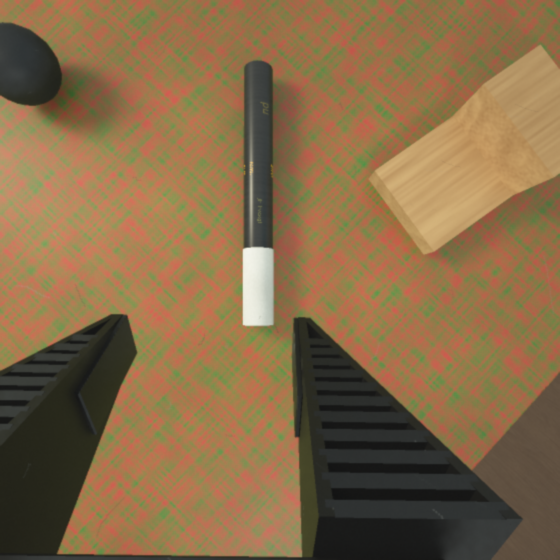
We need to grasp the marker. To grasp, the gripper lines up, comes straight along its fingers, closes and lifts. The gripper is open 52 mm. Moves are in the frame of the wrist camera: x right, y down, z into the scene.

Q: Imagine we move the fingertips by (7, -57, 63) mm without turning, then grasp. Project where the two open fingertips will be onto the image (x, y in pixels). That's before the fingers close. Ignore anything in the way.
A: (199, 202) and (302, 204)

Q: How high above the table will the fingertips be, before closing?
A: 20 mm

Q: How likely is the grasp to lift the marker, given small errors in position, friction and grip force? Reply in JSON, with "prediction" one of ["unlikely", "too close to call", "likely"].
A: {"prediction": "unlikely"}
